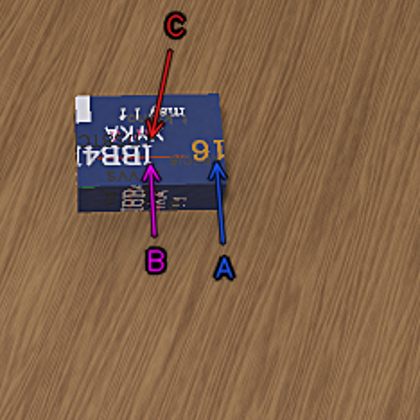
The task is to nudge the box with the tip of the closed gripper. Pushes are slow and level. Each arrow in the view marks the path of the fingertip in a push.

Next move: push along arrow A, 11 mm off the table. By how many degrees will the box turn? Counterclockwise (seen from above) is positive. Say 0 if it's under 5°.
41
